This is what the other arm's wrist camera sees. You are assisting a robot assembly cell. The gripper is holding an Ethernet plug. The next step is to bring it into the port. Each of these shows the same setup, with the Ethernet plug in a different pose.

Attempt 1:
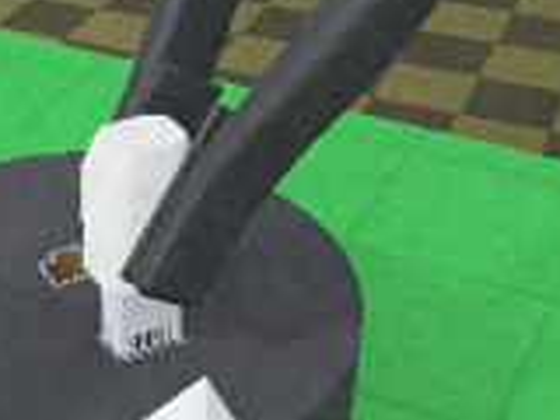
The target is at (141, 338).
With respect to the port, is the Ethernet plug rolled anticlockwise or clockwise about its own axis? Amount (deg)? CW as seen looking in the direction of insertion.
0 degrees

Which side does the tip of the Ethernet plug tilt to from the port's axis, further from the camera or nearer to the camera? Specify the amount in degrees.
0 degrees

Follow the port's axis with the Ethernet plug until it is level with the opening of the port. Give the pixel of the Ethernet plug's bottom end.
(141, 338)

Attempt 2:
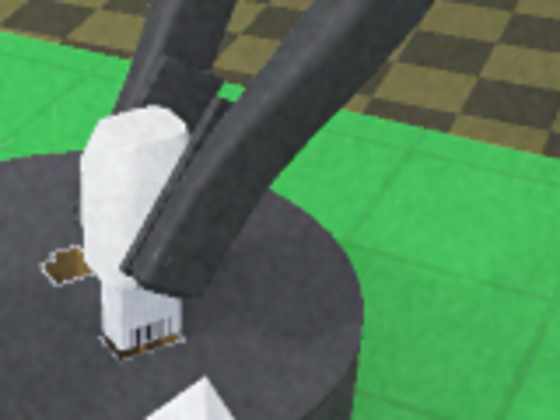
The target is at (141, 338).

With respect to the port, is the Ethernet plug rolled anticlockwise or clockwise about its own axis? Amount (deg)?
0 degrees

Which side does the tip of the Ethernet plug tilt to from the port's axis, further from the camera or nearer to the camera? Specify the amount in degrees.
0 degrees

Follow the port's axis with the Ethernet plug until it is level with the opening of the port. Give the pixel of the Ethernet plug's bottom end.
(141, 338)

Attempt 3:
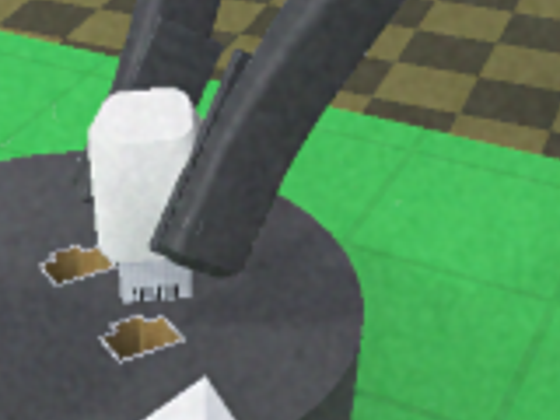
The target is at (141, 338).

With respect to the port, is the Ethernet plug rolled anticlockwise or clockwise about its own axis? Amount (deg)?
clockwise, 24 degrees

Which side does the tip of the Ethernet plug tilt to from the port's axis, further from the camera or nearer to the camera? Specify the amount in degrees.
further, 16 degrees

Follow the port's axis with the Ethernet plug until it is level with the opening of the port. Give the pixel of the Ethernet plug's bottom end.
(154, 335)

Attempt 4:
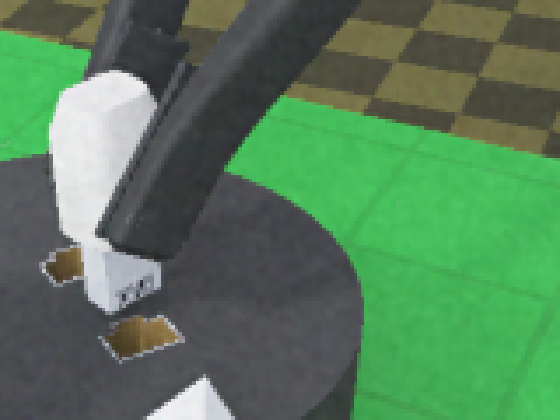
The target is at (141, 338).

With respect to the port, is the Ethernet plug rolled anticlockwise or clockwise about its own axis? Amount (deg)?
anticlockwise, 10 degrees

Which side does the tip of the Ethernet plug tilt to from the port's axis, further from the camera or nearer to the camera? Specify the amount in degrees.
0 degrees

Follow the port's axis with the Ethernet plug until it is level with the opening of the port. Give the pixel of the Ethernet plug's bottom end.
(124, 308)

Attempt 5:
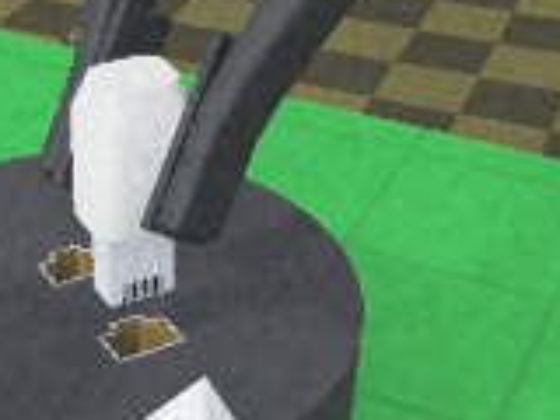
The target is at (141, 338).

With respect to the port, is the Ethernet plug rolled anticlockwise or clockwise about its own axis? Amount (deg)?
clockwise, 2 degrees

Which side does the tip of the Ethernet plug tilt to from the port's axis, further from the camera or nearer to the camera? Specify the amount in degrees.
0 degrees

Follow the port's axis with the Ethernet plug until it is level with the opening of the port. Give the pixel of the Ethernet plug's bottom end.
(134, 336)

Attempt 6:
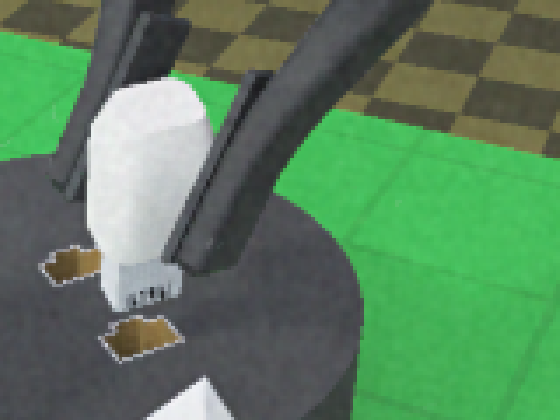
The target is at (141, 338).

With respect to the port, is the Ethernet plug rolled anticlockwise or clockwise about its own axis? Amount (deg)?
clockwise, 5 degrees

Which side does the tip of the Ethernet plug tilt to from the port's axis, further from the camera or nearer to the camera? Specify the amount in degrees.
further, 12 degrees

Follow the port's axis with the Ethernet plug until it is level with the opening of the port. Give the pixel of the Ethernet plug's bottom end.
(140, 343)

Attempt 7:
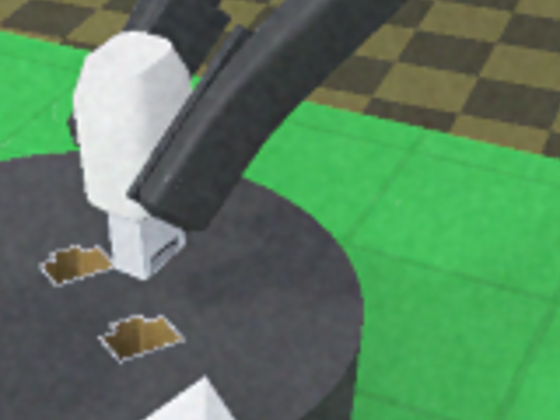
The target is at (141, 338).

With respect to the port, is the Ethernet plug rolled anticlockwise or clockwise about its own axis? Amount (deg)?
anticlockwise, 24 degrees

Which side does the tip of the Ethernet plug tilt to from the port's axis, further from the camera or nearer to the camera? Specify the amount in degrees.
further, 4 degrees

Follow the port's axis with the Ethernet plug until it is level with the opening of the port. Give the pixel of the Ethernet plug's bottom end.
(150, 310)

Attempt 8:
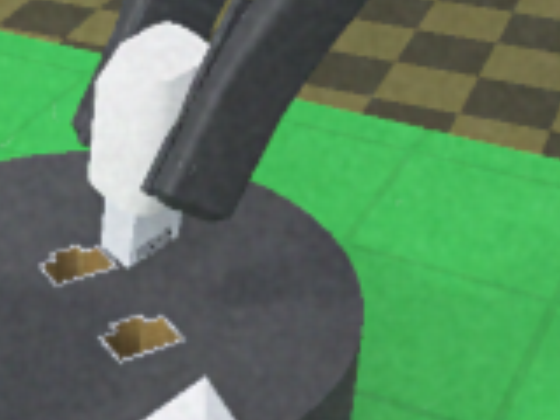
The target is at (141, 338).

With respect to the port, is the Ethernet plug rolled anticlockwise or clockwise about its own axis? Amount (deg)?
anticlockwise, 16 degrees

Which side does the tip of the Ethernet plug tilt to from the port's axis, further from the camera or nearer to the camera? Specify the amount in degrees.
further, 12 degrees

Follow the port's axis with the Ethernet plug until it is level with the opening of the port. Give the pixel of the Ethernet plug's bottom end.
(139, 324)
